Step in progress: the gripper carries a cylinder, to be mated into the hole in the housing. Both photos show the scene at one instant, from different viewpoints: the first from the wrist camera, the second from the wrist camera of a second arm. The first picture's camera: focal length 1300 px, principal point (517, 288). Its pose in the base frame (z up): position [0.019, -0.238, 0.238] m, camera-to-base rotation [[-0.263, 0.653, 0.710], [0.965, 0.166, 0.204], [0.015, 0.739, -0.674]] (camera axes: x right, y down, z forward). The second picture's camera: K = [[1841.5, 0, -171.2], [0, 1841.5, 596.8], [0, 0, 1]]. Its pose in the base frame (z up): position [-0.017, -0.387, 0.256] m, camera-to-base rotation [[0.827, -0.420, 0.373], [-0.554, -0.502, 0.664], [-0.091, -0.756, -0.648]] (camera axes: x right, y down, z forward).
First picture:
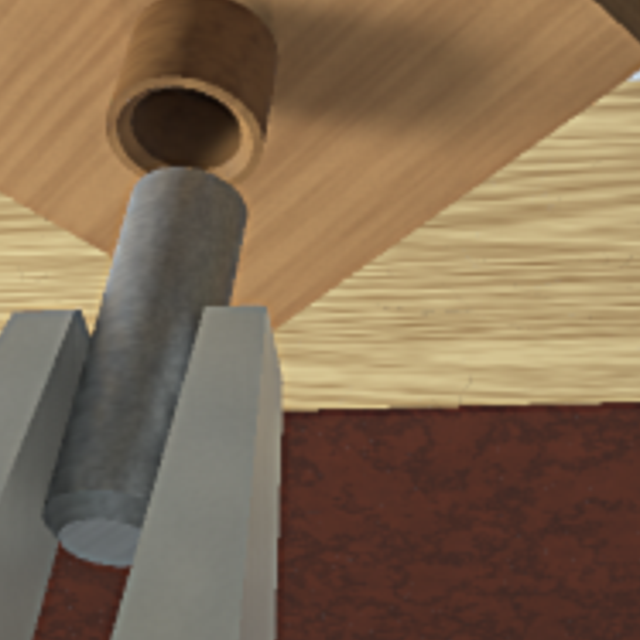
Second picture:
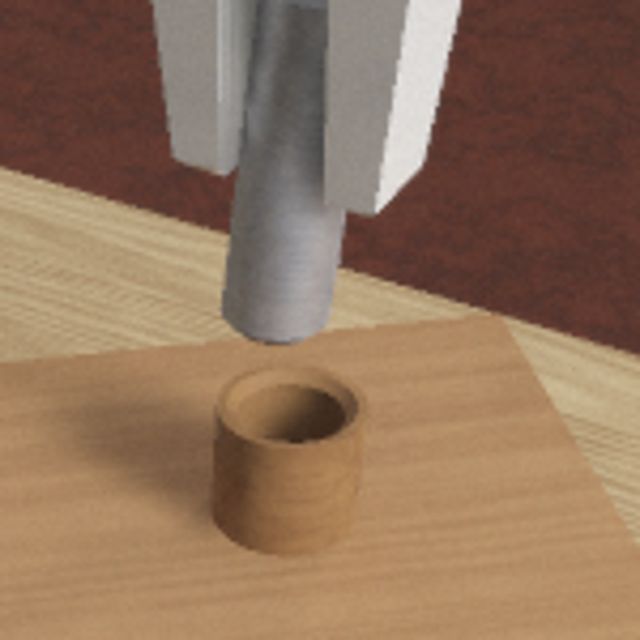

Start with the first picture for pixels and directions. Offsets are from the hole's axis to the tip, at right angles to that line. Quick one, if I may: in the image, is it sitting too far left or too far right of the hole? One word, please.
right

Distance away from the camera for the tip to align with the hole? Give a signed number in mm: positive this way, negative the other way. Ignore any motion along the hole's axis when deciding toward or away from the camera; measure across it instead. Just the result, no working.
2.2

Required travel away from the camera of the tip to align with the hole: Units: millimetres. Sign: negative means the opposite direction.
2.2

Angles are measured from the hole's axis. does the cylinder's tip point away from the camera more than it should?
no

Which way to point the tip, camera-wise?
Away from the camera.

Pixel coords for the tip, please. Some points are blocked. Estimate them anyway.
(192, 194)

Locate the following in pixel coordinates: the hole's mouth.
(185, 137)

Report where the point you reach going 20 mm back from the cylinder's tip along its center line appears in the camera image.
(160, 328)

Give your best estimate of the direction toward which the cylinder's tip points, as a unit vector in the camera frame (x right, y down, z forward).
[0.02, -0.78, 0.63]

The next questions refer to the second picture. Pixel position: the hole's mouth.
(292, 405)

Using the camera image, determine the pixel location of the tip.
(272, 326)

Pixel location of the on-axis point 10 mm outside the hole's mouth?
(297, 340)

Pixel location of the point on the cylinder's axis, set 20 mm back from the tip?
(292, 182)

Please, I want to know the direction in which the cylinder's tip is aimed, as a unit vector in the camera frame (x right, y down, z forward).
[0.03, 0.77, 0.63]

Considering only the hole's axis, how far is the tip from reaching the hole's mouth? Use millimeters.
11.8 mm

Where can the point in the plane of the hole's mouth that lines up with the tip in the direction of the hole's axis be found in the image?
(266, 402)

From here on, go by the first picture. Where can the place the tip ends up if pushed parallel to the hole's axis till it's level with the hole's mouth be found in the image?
(207, 130)
